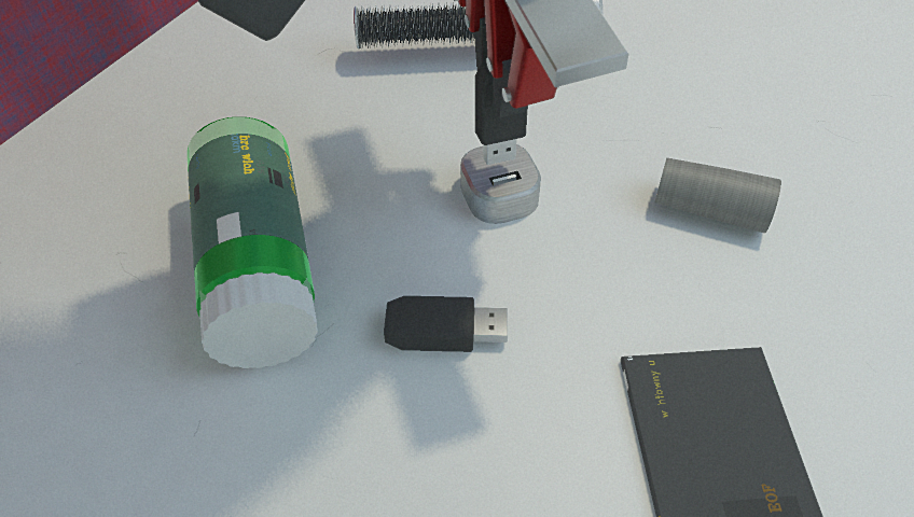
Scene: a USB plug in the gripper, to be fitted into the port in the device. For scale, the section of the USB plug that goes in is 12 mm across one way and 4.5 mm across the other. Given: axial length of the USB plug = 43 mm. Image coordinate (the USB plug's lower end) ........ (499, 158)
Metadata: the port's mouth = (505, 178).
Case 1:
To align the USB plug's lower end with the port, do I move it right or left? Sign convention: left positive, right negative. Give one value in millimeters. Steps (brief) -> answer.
Tip at (499, 158), port at (505, 178)
Gap along the axis ≈ 6.9 mm
Pushed straight in, it lands at (499, 171)
Its miss has a component of 6.5 px left
Scale that way ≈ 2.53 px/mm
Offset = 6.5 / 2.53 = 2.6 mm
=> -2.6

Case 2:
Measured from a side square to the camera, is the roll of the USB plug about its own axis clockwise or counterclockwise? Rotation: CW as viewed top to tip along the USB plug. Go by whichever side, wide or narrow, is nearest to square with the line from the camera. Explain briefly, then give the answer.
Across its tip, its midline runs from (485, 162) to (514, 155)
Square to the camera, that would run from (484, 158) to (515, 159)
So it's rolled about 21° counterclockwise
=> counterclockwise

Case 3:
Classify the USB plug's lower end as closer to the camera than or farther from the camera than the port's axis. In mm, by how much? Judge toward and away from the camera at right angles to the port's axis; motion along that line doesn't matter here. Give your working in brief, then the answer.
Tip at (499, 158), port at (505, 178)
Gap along the axis ≈ 6.9 mm
Pushed straight in, it lands at (499, 171)
Its miss has a component of 6.6 px farther from the camera
Scale that way ≈ 1.8 px/mm
Offset = 6.6 / 1.8 = 3.7 mm
=> 3.7 mm farther

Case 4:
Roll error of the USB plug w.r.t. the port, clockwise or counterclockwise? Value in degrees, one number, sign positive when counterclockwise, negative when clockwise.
-1

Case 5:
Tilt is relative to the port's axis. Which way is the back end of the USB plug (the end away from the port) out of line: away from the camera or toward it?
Away from the camera

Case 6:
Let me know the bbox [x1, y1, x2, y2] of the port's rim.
[488, 170, 522, 186]

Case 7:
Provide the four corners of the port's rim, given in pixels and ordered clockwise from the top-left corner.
(488, 177), (517, 170), (522, 178), (492, 186)

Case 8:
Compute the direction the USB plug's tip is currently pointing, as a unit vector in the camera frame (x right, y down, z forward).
[0.01, 0.69, 0.72]

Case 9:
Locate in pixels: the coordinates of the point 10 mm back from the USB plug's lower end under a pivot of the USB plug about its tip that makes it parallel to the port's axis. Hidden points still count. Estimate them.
(500, 140)
